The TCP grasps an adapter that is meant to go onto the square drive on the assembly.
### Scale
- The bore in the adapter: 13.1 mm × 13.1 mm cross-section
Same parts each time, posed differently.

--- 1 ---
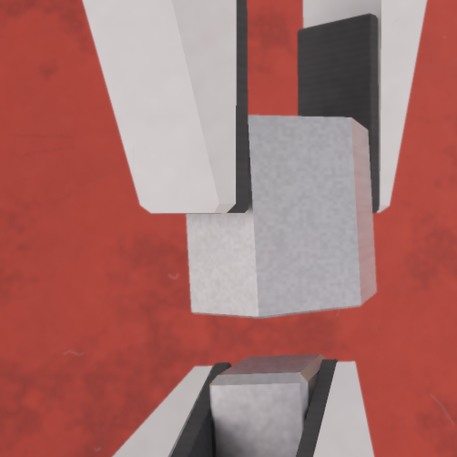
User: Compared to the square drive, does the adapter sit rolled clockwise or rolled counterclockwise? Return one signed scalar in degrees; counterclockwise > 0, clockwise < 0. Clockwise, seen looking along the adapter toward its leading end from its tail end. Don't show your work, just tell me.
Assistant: 0.2
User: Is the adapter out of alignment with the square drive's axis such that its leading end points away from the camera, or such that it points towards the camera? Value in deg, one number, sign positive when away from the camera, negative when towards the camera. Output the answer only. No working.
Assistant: 0.2
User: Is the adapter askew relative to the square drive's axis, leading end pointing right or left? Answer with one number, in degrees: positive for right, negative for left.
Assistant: 0.4

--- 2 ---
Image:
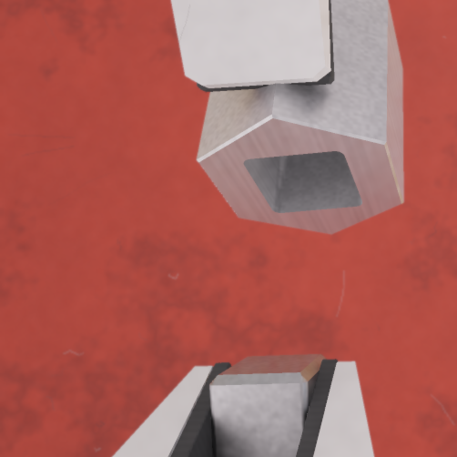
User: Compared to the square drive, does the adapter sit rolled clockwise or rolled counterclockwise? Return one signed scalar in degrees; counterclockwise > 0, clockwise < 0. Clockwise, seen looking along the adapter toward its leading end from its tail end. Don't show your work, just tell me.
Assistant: -1.3
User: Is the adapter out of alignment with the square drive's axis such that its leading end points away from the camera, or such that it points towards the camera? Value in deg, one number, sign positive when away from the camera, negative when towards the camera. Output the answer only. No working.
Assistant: -30.8
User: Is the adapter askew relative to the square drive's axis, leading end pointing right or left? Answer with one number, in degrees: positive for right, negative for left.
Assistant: -7.2

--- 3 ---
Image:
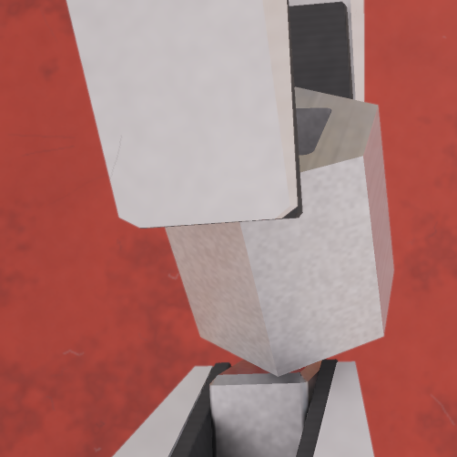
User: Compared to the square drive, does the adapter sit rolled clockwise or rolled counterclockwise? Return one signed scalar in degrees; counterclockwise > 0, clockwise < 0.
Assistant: 0.0
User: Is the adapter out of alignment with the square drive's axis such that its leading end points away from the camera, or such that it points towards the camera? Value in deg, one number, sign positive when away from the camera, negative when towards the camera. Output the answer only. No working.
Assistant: 31.6
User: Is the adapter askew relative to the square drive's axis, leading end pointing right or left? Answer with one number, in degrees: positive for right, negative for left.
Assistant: 7.3

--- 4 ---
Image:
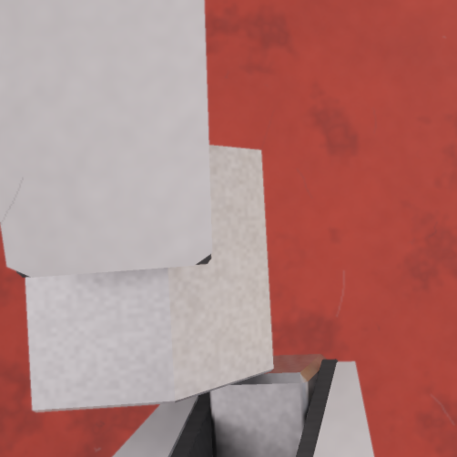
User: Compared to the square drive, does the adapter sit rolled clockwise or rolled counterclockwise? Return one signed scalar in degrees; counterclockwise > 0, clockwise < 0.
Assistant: 35.3
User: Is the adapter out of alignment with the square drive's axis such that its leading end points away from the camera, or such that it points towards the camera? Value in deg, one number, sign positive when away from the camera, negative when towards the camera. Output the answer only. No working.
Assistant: -0.9
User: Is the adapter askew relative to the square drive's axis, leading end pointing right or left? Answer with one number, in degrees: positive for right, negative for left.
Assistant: 0.5

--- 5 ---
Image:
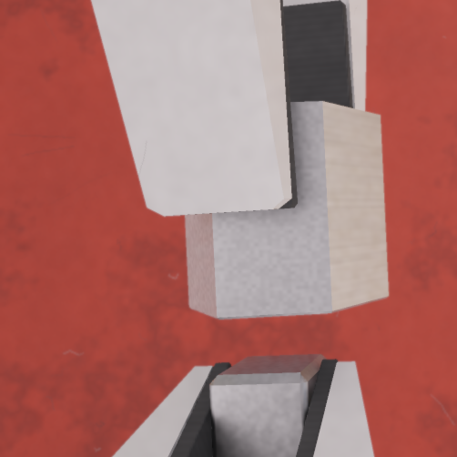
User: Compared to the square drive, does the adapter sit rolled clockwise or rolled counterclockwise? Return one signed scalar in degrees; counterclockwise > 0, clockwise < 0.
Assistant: -22.0
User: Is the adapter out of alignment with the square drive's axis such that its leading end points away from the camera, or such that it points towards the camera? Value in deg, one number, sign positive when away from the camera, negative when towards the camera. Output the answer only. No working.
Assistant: 0.0
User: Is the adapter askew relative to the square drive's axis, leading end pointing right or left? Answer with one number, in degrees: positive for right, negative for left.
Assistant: 0.0

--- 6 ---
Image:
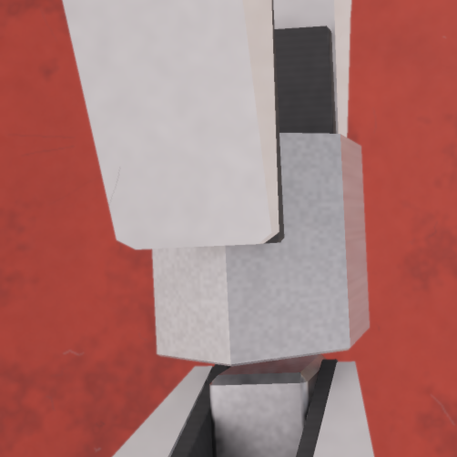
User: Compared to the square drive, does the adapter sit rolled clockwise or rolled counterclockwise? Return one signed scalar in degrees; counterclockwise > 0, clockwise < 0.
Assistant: 0.0
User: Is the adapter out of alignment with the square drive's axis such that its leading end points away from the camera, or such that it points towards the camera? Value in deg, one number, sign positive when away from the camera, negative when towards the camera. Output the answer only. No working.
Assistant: 0.0
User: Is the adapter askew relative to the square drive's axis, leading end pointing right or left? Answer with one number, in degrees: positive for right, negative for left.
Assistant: 0.0

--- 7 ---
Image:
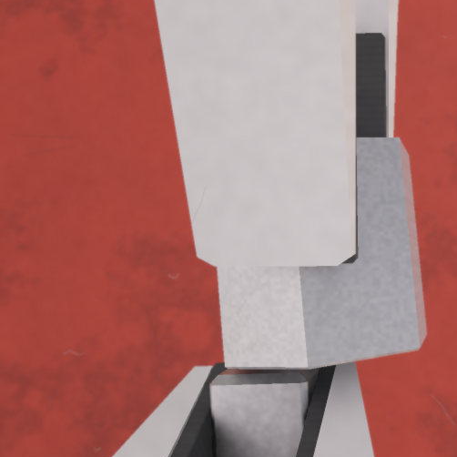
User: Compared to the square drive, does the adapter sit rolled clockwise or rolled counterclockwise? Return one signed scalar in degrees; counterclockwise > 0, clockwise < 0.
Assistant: 1.3
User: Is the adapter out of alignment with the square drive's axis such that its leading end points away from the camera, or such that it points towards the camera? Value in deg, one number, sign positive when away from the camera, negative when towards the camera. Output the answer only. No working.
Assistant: -4.7
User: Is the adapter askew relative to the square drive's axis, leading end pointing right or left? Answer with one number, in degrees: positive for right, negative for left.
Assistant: 2.3

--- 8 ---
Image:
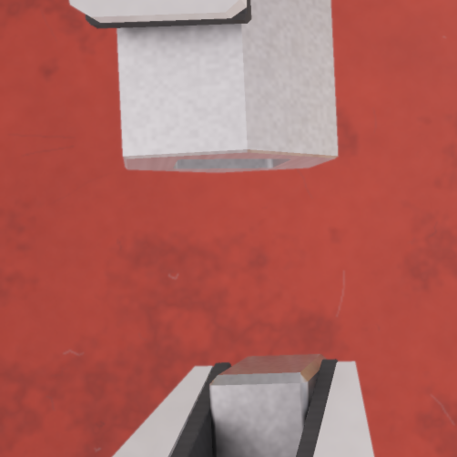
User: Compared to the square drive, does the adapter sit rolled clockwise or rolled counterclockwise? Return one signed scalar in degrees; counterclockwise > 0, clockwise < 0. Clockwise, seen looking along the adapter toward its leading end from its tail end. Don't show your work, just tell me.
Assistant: 28.9
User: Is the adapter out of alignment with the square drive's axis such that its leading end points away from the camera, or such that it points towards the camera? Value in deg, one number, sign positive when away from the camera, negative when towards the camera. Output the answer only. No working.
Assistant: 0.0
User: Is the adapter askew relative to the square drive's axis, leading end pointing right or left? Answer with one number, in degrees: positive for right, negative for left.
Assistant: 0.0
